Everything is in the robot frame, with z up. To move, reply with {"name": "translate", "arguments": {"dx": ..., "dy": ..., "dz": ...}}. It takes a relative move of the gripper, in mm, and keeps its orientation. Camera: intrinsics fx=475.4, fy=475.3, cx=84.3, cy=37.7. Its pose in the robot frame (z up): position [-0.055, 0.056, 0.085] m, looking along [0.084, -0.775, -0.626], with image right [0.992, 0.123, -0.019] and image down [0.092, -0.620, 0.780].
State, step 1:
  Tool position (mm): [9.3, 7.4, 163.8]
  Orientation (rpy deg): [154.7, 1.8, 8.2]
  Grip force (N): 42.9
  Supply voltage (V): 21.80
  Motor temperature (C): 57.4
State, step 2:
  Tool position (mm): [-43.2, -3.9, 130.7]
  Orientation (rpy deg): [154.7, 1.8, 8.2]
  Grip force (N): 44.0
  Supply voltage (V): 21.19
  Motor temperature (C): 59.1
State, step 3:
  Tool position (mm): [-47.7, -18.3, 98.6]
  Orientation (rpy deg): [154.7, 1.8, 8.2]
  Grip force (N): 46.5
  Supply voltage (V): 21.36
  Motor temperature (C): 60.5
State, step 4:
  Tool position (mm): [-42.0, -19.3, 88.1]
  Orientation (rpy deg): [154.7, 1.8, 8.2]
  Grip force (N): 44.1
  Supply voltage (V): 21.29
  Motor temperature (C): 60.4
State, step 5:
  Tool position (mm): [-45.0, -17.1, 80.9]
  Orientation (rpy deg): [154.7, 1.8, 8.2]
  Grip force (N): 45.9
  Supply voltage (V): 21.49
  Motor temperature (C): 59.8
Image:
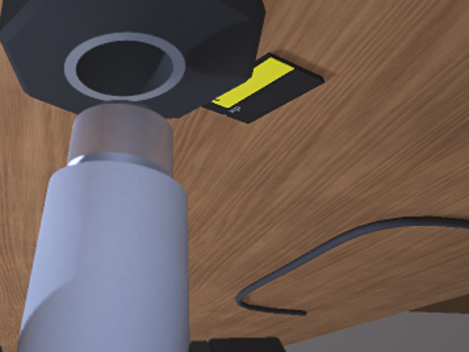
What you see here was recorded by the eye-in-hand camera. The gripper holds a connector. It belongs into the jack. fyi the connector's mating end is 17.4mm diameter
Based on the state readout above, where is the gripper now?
[-45.0, -17.1, 80.9]

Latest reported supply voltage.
21.49 V
